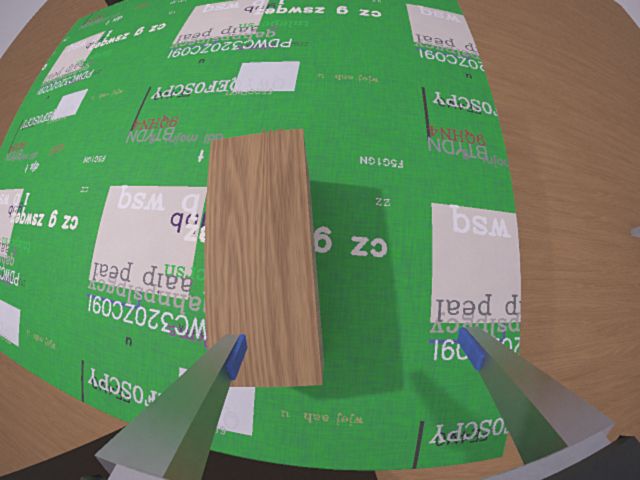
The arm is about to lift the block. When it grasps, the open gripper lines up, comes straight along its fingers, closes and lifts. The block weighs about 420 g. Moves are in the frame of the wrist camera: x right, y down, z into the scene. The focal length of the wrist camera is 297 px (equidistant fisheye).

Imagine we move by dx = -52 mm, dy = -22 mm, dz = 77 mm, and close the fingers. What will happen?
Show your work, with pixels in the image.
Open fingertips: (197, 264) and (321, 264)
Their height above the table: 54 mm
Way in: clear.
The fingers overlap it by 27 mm from their tips.
Width at the pads: 60 mm
Once gripped, the pads press on it head-on.
Weight: about 420 g
Center of mass: (268, 261)
The pads can hold that.
Answer: It's held firmly, and lifts cleanly.
